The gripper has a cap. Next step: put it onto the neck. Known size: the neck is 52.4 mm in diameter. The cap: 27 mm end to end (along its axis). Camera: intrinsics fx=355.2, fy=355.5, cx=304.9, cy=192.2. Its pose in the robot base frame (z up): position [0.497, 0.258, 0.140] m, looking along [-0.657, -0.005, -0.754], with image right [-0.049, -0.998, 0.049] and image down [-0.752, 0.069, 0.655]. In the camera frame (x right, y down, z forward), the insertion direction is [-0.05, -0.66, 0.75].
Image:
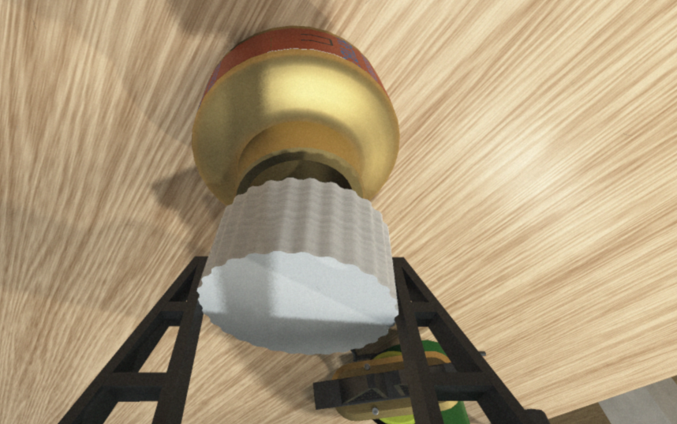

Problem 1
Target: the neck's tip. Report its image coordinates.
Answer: (299, 204)

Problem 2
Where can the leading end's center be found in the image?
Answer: (303, 241)

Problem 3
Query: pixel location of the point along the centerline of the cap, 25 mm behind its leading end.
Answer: (296, 307)

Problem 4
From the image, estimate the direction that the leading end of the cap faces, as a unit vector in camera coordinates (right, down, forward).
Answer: [0.08, -0.68, 0.73]

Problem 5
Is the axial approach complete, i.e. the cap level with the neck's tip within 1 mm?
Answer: No

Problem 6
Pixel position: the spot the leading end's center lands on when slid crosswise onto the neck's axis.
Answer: (302, 246)

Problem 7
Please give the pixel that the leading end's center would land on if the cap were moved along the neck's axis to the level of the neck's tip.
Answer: (301, 198)

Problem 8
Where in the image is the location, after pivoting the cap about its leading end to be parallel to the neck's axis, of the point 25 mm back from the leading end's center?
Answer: (307, 306)

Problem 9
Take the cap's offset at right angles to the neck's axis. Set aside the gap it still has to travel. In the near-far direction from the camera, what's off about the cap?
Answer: It's too near the camera.

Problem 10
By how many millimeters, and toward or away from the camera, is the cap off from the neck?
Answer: 2.8 mm toward the camera.

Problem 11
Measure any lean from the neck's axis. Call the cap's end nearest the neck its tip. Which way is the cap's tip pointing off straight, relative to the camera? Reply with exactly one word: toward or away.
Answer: toward

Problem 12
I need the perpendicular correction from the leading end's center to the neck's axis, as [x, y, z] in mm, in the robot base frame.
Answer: [-2.8, 0.8, 0.0]

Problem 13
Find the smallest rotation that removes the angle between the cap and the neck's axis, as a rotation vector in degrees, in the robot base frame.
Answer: [8, 2, 0]

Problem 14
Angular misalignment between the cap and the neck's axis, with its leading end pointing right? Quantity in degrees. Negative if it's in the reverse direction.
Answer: 7

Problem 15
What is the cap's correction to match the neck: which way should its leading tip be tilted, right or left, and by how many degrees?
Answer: Left, 7 degrees
